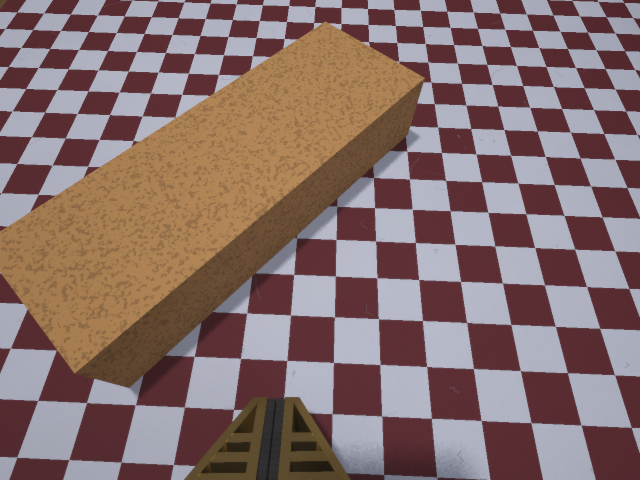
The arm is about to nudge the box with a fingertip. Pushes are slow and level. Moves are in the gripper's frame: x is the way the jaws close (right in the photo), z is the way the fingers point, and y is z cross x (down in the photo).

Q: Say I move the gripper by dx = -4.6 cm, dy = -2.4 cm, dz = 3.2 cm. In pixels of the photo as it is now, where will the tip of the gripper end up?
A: (137, 277)

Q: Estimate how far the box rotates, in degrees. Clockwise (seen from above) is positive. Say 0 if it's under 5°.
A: 16
